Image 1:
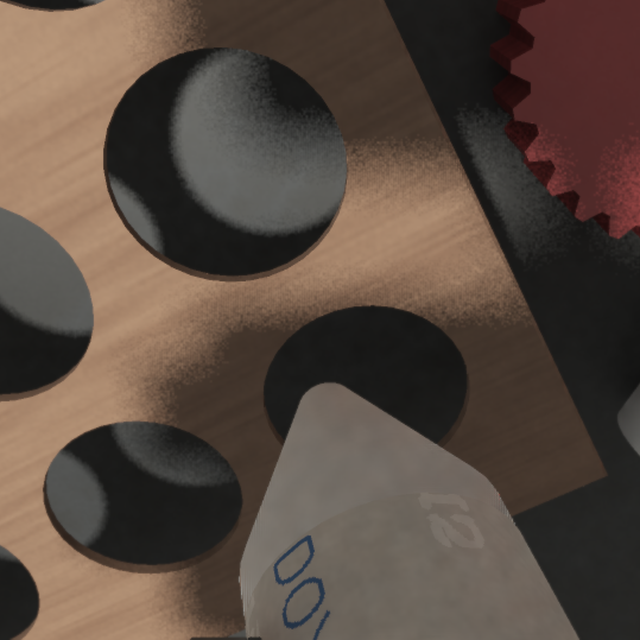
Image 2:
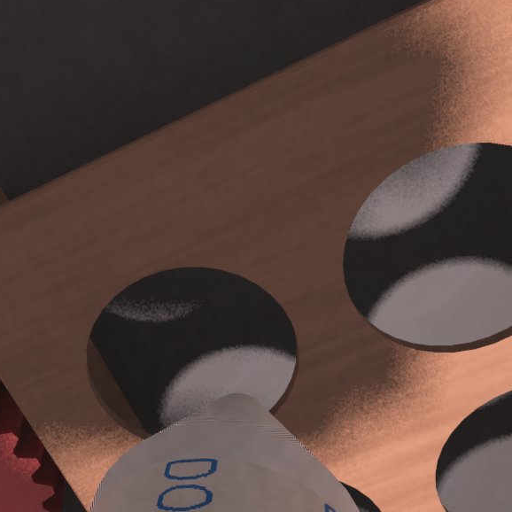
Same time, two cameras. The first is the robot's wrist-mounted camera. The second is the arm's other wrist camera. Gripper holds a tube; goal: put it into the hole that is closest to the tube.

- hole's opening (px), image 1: (366, 397)
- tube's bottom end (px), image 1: (325, 404)
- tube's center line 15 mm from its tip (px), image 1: (358, 501)
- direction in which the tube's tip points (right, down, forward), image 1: [-0.23, -0.50, 0.83]
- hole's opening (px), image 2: (191, 362)
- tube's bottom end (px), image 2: (238, 417)
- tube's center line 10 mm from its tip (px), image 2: (232, 468)
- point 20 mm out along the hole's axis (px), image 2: (204, 475)
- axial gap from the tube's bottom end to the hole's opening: 6.0 mm
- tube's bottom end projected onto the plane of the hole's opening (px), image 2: (232, 387)
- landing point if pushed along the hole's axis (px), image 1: (324, 376)
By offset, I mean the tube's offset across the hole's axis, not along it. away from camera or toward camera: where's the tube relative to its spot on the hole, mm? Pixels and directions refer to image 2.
away from camera, 4.2 mm
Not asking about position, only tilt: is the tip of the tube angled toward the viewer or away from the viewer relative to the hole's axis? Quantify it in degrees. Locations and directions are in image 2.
6° away
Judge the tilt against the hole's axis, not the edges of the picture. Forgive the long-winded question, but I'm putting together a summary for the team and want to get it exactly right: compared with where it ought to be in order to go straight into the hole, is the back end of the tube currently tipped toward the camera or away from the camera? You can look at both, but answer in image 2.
Toward
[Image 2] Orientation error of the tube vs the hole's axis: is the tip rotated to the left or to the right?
right
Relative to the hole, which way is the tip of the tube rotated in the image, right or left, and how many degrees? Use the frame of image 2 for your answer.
Right, 9 degrees
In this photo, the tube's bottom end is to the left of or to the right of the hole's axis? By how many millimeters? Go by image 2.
4.4 mm right
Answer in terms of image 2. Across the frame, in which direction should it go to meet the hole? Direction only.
left
